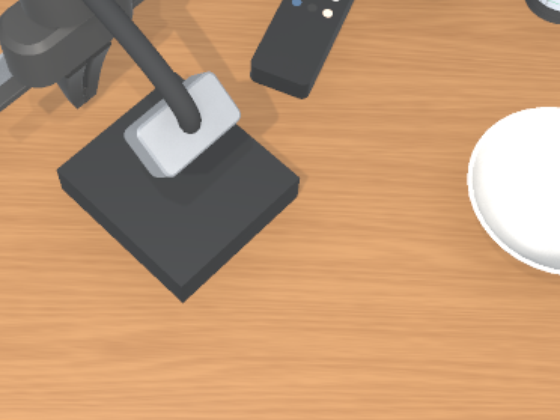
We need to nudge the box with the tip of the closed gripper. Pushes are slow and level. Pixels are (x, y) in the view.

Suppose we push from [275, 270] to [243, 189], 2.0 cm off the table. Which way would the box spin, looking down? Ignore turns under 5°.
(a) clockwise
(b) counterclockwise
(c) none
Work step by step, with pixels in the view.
In the view, it goes mostly up.
The center of mass is at [179, 183]. Projected to the push's height, it's at [178, 179].
The push's line passes right of the center of mass.
Pushing up, right of the center of mass, turns it counterclockwise.
Answer: b
